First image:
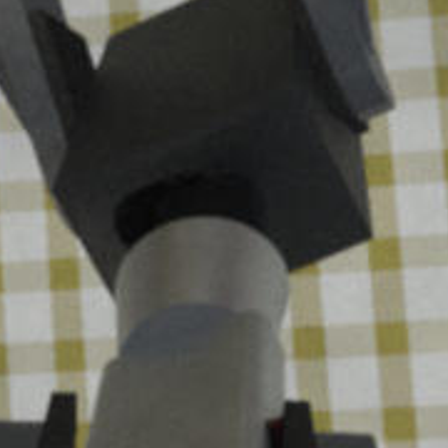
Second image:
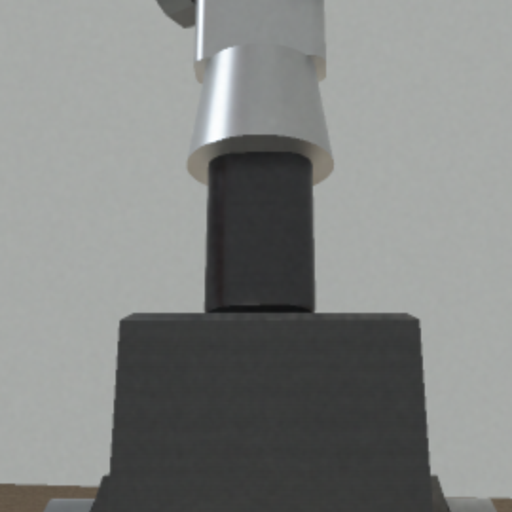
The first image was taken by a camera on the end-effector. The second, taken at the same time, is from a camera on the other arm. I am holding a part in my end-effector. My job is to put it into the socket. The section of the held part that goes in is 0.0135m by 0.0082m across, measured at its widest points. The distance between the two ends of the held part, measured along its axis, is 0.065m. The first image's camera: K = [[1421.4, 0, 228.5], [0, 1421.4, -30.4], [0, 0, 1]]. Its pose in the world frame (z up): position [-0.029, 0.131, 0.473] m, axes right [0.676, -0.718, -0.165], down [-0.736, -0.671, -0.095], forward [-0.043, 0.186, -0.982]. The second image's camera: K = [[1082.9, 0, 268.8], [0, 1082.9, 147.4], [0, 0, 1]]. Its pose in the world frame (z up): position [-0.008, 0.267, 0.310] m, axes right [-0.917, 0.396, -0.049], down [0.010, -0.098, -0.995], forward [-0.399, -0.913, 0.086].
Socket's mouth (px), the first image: (168, 213)
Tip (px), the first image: (211, 209)
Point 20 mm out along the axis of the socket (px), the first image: (153, 294)
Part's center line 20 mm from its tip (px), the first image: (202, 291)
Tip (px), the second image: (259, 315)
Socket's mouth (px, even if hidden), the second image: (307, 333)
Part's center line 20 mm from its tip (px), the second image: (260, 167)
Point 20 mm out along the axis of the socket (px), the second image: (304, 181)
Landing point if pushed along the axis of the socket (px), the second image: (259, 335)
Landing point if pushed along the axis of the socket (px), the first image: (212, 200)
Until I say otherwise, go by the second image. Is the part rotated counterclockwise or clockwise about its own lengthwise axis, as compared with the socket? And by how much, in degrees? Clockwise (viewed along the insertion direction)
3 degrees clockwise
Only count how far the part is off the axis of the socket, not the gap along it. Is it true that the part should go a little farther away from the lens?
No
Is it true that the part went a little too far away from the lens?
Yes
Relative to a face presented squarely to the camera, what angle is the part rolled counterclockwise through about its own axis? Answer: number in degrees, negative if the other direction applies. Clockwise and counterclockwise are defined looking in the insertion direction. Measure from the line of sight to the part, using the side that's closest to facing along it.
-4
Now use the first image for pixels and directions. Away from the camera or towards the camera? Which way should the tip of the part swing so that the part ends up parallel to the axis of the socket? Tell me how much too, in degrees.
0 degrees
